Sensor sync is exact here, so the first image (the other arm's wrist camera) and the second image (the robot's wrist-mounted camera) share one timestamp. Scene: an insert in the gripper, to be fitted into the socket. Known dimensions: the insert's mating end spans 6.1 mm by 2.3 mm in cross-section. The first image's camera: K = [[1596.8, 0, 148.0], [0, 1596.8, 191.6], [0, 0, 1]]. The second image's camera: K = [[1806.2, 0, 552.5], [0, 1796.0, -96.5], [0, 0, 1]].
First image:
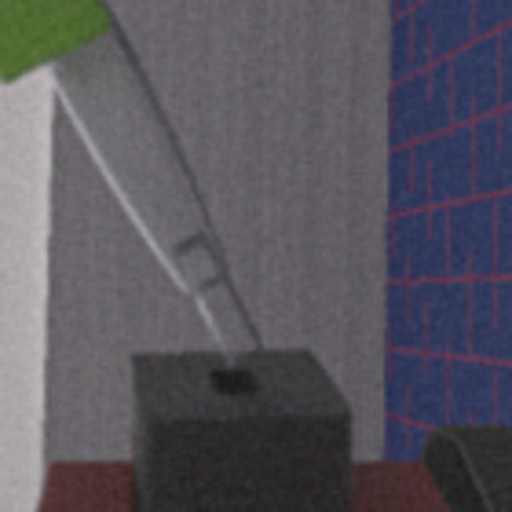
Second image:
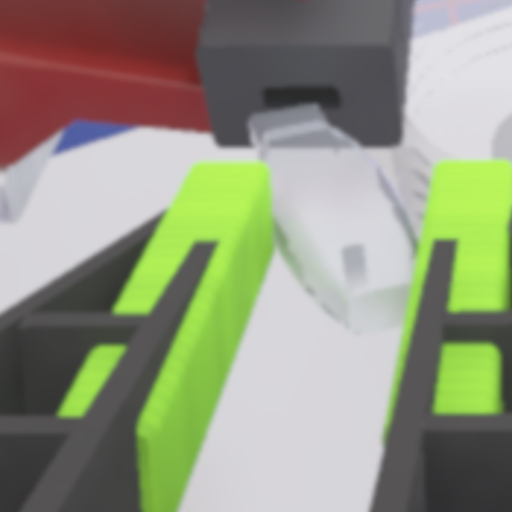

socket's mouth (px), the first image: (233, 381)
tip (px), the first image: (248, 356)
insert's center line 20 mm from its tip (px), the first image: (109, 97)
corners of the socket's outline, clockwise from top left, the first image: (206, 369), (250, 368), (262, 394), (216, 395)
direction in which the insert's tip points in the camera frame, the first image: [0.46, 0.87, -0.18]
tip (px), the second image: (283, 121)
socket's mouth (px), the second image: (301, 98)
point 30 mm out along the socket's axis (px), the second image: (258, 387)
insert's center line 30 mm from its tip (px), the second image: (357, 254)
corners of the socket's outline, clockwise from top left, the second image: (260, 86), (338, 86), (341, 109), (264, 110)
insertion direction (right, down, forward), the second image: [0.00, -0.65, 0.76]
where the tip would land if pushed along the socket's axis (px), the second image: (286, 104)
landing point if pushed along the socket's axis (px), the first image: (248, 387)

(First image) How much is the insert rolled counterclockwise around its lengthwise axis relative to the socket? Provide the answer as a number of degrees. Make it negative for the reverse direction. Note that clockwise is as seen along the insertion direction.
0.0

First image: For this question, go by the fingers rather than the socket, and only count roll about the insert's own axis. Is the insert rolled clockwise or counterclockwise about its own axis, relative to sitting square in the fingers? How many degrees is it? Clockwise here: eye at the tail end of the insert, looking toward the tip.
counterclockwise, 4.7 deg

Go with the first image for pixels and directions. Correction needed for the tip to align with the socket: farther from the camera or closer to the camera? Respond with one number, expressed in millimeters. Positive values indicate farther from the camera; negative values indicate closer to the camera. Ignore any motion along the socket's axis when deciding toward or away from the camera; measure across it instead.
1

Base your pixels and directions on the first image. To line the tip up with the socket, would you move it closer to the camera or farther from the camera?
farther

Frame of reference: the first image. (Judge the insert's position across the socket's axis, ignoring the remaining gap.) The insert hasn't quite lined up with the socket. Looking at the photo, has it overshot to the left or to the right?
It has overshot to the right.

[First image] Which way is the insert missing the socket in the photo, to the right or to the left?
It's missing it to the right.

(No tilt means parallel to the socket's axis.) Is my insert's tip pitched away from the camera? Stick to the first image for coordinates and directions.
No.

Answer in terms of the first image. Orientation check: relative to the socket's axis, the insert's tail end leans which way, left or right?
left

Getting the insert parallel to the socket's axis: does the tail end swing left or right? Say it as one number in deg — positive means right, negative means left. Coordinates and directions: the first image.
28.2
